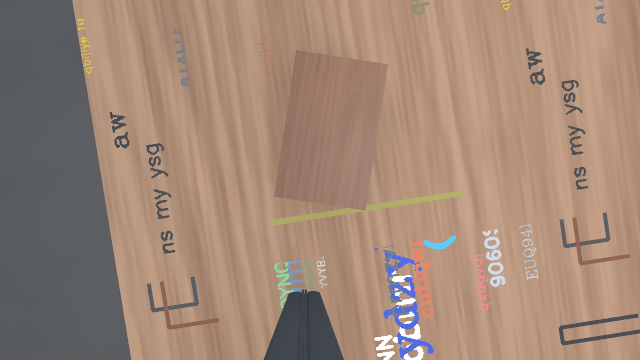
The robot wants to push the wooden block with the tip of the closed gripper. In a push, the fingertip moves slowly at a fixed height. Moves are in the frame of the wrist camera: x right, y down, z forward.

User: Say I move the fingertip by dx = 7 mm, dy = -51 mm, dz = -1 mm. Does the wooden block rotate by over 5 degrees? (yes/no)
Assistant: no
